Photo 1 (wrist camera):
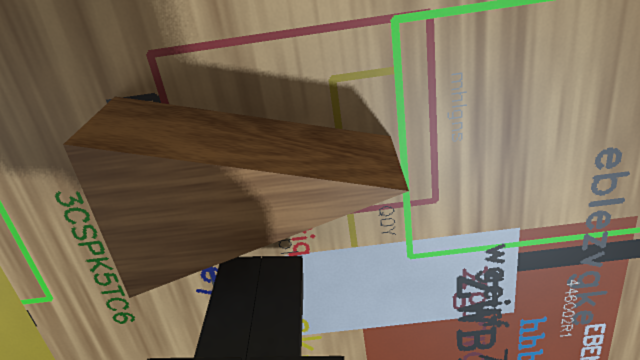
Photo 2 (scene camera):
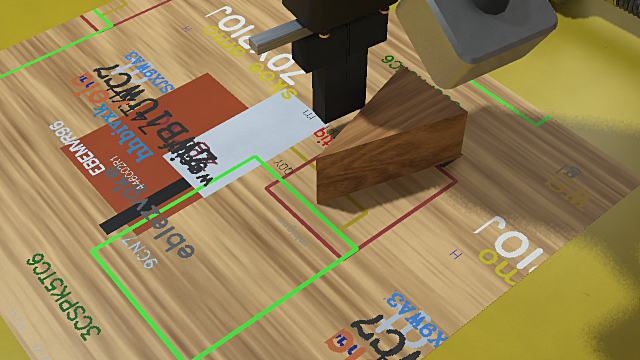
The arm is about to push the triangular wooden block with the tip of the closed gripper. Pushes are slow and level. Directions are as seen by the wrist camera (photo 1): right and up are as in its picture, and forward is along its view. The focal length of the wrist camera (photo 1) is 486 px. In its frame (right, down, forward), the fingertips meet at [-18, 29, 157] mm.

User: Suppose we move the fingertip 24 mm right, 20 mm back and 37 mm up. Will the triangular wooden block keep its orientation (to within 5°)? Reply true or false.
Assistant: false

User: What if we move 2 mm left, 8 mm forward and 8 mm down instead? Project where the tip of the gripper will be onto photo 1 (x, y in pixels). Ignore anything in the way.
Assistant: [259, 286]

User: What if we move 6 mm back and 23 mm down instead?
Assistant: [261, 344]
